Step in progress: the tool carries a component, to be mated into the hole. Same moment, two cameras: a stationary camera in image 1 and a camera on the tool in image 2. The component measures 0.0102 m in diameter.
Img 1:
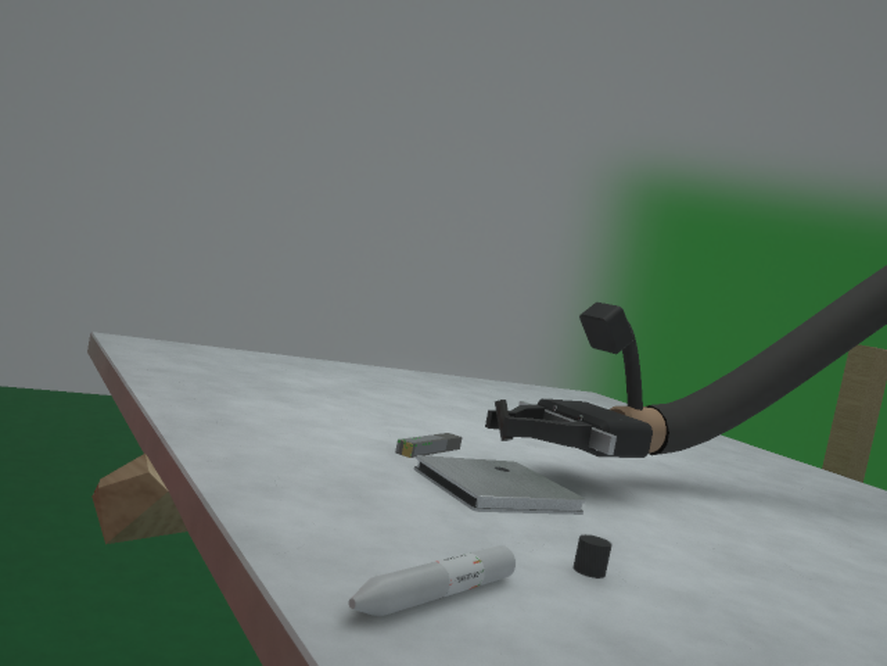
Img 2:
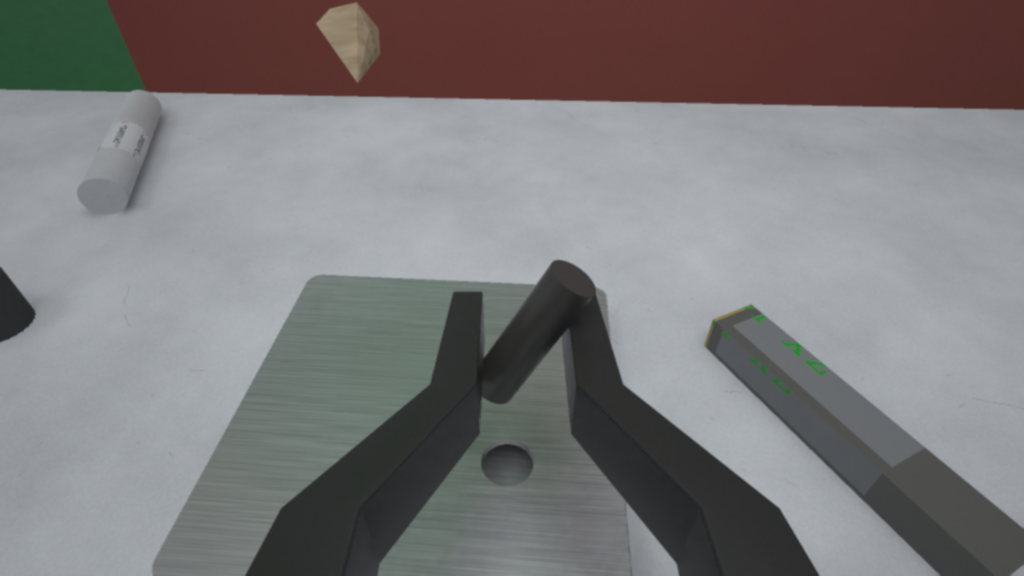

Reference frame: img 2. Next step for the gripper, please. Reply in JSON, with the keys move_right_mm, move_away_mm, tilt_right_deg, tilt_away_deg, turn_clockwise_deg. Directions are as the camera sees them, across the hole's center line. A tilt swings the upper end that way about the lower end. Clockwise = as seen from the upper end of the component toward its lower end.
{"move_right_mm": 2.9, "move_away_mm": -3.1, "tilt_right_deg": -29, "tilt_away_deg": -4, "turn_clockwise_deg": 0}
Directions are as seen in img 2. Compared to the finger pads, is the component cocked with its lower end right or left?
Left
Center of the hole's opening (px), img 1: [502, 469]
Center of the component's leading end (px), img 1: [507, 439]
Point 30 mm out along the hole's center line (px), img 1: [509, 434]
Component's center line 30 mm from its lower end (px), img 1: [500, 404]
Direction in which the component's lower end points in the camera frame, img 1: [0.15, 0.94, -0.30]
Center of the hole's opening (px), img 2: [507, 461]
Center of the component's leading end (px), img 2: [492, 385]
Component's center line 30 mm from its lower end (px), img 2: [565, 288]
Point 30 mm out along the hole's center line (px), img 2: [506, 383]
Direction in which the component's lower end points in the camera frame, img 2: [-0.48, 0.71, 0.51]
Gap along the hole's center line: 25.7 mm
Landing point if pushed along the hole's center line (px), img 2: [495, 451]
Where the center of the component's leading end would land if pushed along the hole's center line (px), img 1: [501, 470]
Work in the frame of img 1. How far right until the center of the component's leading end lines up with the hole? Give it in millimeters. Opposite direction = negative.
0.4
